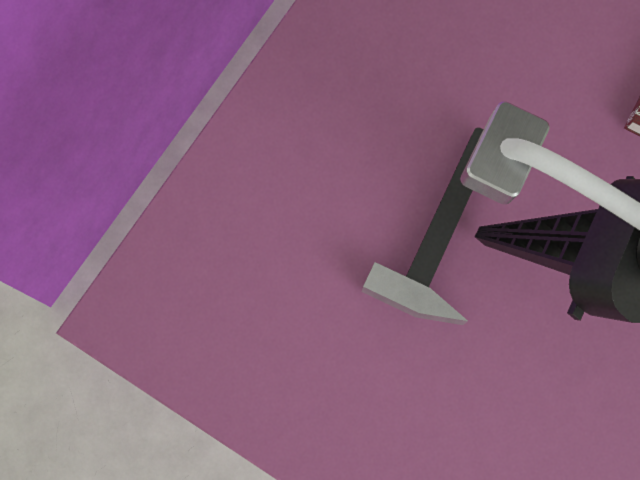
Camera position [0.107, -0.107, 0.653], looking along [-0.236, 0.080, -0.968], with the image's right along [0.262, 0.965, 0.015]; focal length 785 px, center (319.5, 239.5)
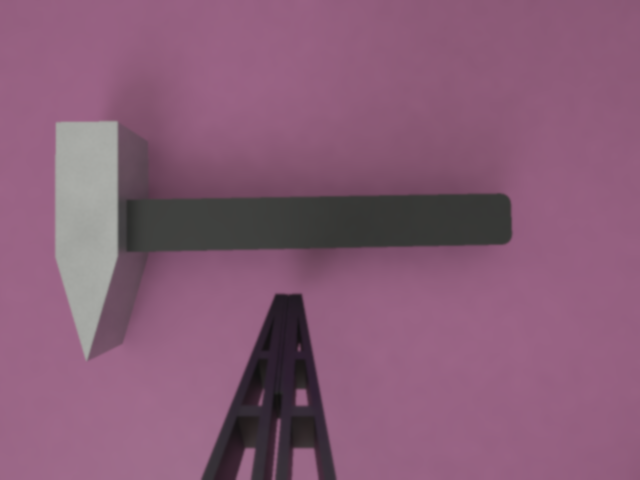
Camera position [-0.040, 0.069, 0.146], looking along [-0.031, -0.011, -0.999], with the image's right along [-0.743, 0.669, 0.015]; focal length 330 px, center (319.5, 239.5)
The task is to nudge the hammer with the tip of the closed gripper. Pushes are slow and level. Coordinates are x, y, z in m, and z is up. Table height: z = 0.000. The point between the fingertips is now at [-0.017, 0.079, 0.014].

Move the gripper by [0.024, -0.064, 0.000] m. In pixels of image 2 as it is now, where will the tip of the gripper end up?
[136, 226]

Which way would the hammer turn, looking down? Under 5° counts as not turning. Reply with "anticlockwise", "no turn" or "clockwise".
anticlockwise
